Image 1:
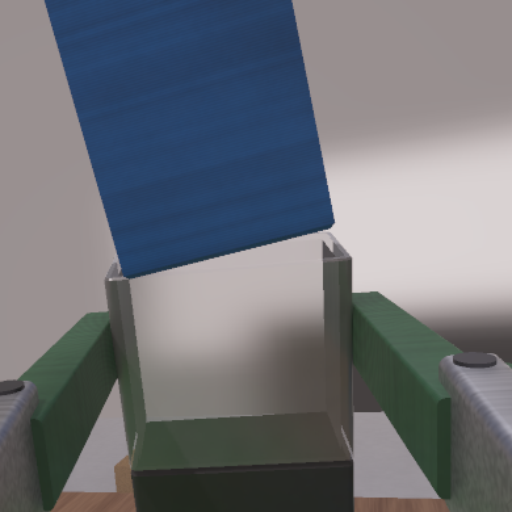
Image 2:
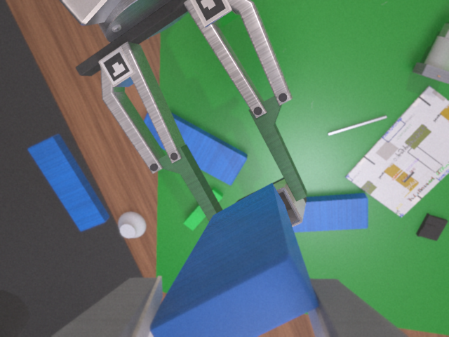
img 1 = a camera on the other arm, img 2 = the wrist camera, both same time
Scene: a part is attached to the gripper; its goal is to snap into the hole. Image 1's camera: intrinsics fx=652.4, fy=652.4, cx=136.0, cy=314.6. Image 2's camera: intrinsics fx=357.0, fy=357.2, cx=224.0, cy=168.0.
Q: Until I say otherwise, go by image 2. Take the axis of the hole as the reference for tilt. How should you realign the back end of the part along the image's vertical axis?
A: Tilt it down
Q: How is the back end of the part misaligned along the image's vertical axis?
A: Tilted up
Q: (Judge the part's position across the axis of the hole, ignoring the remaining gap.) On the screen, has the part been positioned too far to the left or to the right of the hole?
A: It has been positioned too far to the left.
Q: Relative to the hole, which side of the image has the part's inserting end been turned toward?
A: Left
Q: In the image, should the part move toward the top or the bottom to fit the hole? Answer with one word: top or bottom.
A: bottom
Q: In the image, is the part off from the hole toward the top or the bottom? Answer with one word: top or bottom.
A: top
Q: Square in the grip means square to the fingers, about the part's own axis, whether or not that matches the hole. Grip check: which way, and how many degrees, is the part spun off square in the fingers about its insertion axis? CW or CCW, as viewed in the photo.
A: CCW 29°
